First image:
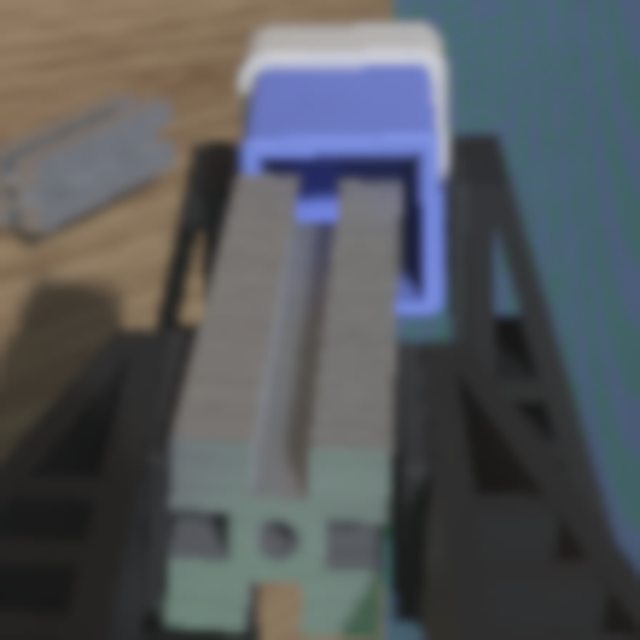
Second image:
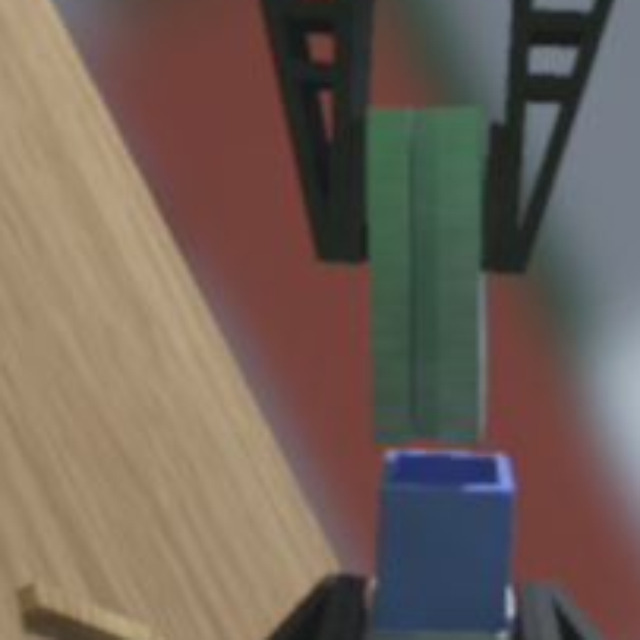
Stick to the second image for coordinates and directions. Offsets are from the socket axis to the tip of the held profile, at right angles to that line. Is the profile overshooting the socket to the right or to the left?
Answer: left
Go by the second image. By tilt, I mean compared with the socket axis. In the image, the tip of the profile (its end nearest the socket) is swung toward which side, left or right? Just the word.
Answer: right
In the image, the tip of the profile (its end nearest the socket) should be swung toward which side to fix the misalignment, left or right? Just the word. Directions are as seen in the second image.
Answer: left
